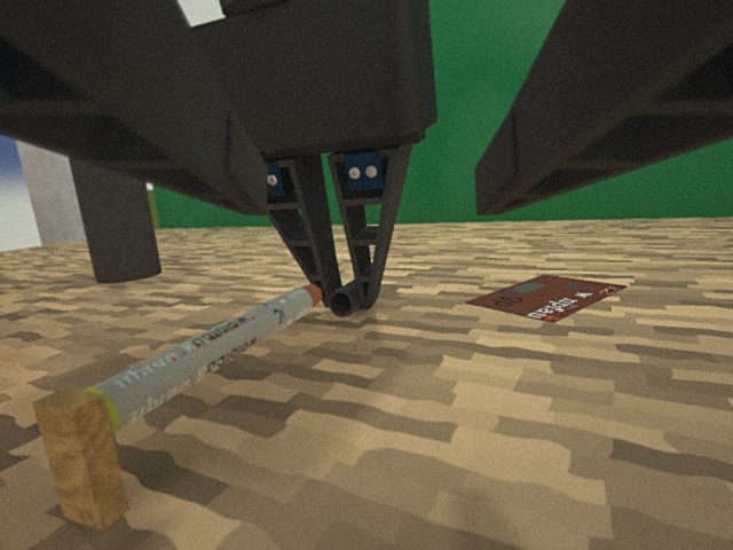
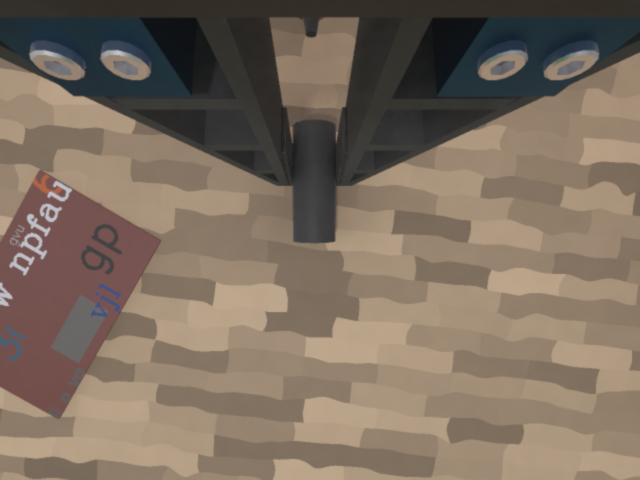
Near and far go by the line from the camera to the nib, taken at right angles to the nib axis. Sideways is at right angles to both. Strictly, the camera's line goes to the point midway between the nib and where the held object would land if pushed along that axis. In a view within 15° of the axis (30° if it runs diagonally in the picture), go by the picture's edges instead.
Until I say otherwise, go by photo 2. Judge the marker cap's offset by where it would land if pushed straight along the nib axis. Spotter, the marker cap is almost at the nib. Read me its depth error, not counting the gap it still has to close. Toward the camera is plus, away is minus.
-13.8 mm
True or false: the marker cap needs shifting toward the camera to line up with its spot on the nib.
True
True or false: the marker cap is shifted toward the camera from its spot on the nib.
False
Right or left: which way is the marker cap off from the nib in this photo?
It's off to the right.
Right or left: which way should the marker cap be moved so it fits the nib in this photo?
left
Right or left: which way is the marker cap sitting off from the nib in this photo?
right
